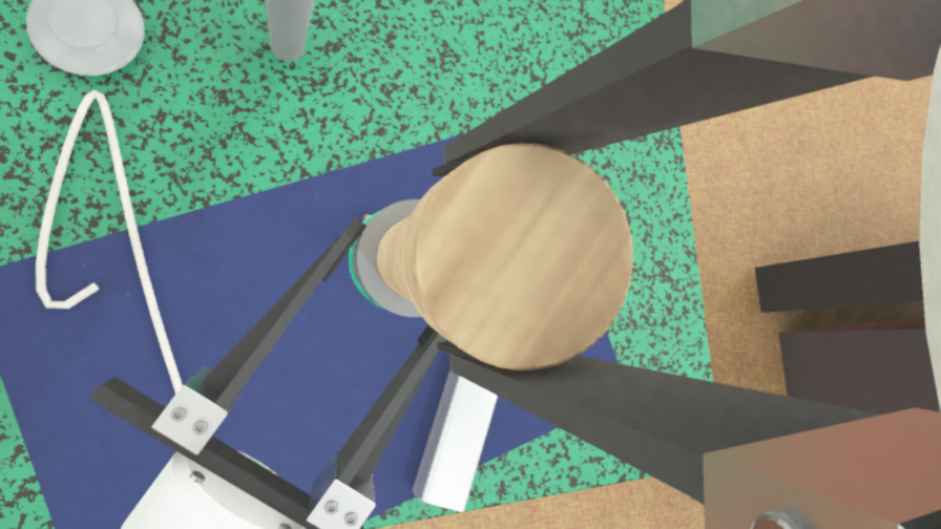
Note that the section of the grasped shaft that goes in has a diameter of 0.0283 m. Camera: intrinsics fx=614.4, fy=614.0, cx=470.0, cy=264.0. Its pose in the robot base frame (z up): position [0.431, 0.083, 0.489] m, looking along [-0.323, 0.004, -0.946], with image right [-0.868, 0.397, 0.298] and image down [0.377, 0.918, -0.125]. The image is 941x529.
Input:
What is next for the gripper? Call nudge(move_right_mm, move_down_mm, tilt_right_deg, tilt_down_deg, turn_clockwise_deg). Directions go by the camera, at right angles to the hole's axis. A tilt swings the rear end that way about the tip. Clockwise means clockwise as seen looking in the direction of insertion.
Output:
nudge(0.0, 0.0, 0, 0, 0)
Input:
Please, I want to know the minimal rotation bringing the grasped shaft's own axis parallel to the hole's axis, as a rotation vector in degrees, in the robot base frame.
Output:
[0, 0, 0]
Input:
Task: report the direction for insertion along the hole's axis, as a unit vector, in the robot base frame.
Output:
[-0.12, -0.09, -0.99]
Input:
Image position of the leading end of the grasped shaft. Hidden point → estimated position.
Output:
[417, 258]
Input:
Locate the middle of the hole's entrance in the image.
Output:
[416, 258]
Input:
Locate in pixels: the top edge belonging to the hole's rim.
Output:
[416, 217]
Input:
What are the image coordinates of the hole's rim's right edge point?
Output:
[456, 258]
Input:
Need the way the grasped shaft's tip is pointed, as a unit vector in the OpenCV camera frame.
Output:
[-0.22, -0.01, 0.98]
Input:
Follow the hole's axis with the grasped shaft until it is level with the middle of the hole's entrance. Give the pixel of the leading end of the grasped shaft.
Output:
[416, 258]
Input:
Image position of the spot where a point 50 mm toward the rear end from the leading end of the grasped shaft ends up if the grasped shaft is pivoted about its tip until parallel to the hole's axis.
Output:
[442, 257]
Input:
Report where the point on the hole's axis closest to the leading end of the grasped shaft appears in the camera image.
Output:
[417, 258]
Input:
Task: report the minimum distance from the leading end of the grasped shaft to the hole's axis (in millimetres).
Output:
0.0 mm
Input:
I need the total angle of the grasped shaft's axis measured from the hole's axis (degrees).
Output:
0.3°
